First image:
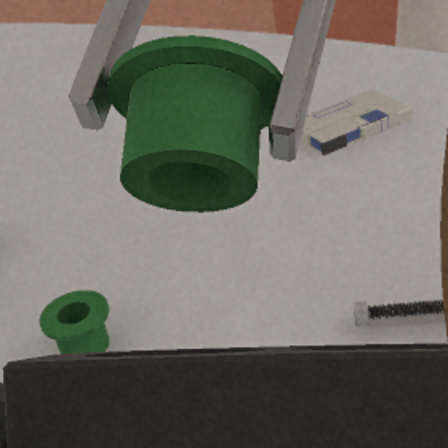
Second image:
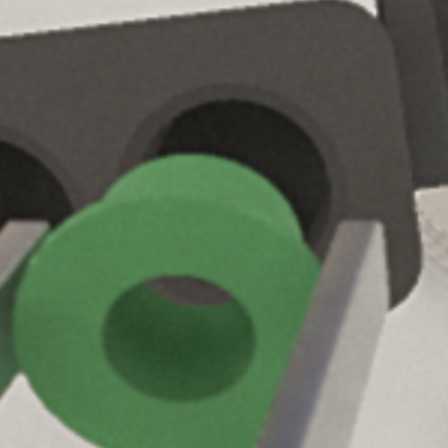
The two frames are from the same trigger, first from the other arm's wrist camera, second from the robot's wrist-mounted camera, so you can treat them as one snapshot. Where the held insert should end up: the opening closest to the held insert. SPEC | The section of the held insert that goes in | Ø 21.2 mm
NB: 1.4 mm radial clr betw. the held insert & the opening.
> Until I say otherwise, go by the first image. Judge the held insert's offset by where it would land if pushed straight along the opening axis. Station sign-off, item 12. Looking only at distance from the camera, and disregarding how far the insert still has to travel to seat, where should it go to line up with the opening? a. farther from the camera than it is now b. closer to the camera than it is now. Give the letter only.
b
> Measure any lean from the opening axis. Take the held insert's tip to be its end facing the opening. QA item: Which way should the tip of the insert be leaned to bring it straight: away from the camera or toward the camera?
The tip should be leaned 18° away from the camera.
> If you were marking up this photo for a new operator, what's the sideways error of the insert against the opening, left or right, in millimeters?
Right, 2.8 mm
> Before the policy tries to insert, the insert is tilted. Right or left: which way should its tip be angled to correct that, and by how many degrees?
Right, 6 degrees
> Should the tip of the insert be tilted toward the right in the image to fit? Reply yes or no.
yes
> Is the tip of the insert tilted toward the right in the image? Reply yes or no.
no
